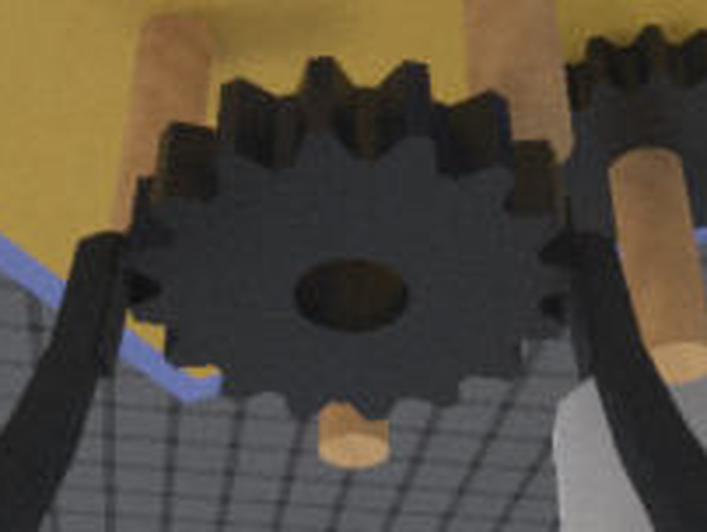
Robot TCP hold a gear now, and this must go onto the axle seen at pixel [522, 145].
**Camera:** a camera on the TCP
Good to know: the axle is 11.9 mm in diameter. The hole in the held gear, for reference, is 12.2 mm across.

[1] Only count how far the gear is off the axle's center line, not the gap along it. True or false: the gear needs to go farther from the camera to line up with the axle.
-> True
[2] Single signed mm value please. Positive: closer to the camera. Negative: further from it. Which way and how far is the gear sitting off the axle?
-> 5.9
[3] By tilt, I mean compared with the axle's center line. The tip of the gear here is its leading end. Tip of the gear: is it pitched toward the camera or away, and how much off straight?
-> Away, 4°
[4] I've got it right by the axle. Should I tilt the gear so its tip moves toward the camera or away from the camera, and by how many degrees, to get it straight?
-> Tip toward the camera, 4°
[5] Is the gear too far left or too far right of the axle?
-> left
